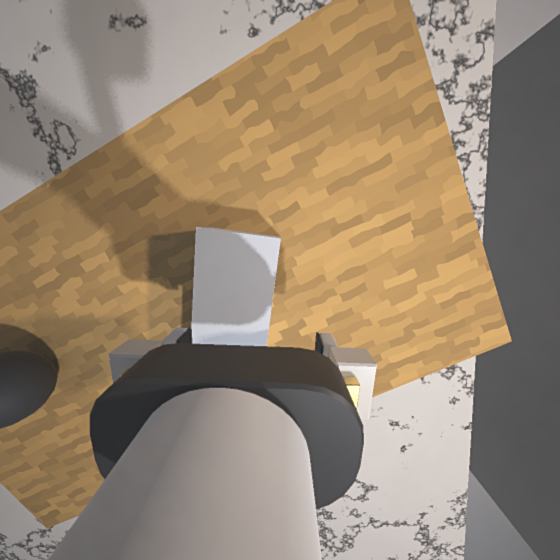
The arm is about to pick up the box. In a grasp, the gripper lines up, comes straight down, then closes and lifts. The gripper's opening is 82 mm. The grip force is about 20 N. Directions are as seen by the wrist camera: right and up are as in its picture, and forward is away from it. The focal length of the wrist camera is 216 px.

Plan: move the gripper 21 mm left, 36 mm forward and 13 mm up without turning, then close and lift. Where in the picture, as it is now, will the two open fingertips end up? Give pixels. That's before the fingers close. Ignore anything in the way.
(185, 313) and (283, 316)

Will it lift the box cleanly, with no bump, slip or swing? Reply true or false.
true

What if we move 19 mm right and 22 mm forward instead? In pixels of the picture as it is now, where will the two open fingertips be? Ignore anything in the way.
(228, 333) and (334, 337)

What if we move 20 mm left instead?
(162, 341) and (284, 345)

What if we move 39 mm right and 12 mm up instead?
(250, 322) and (372, 327)

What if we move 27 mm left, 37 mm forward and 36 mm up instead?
(178, 286) and (275, 290)
